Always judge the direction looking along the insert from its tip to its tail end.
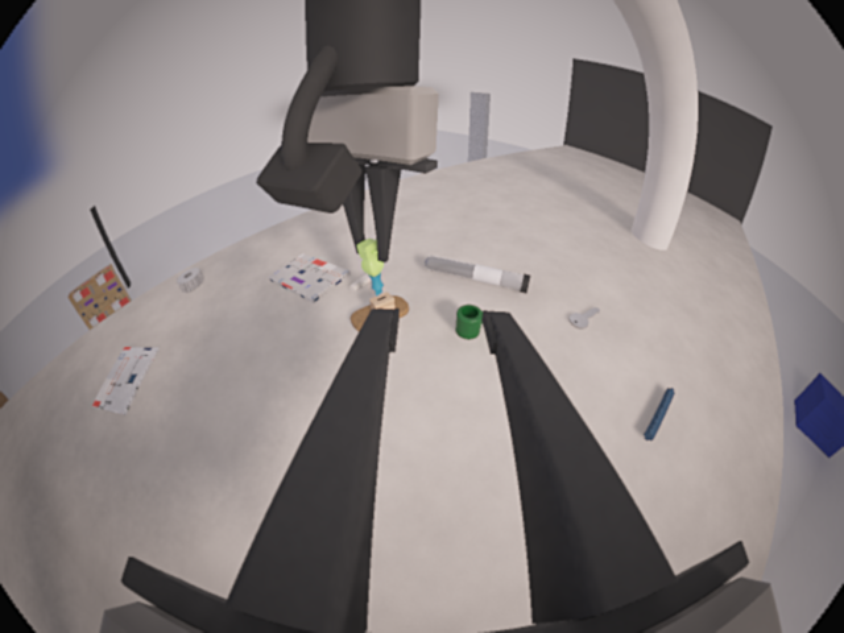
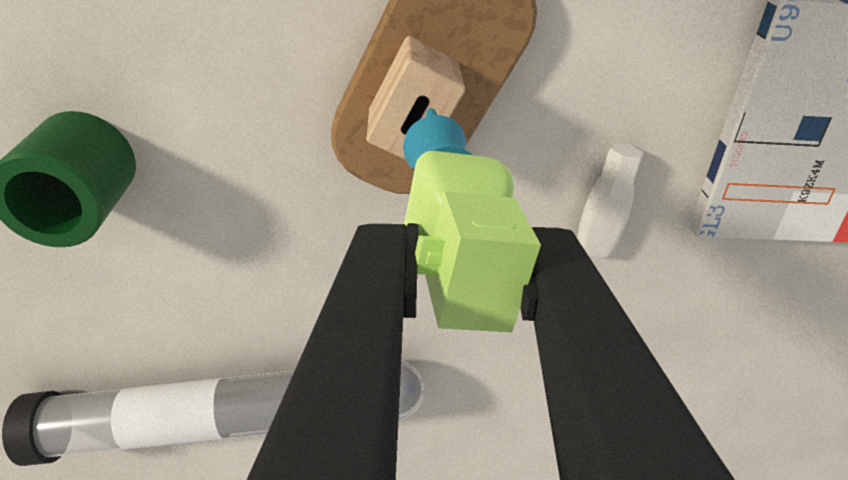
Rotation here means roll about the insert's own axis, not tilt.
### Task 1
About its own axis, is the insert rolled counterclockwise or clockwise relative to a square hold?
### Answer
Counterclockwise
